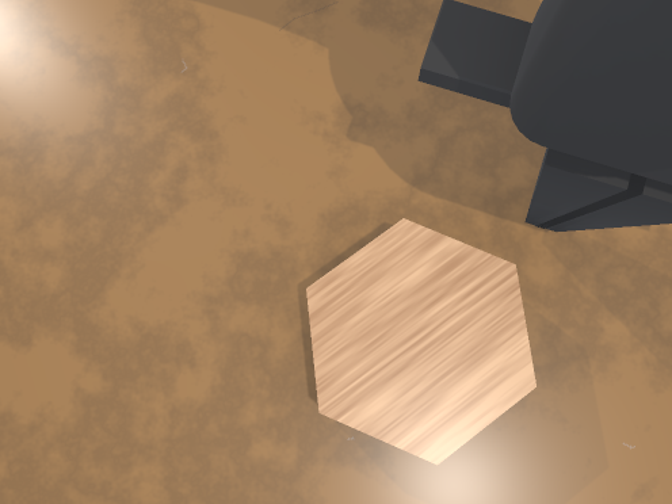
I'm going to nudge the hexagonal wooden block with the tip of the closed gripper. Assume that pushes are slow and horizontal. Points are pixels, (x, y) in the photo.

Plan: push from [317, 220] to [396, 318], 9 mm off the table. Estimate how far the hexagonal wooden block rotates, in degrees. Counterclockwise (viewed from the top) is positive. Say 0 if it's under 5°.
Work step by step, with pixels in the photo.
In the photo, it goes mostly down.
The center of mass is at [415, 340].
The push's line passes through the center of mass.
Pushing down, through the center of mass, slides it with almost no turn.
Answer: 0
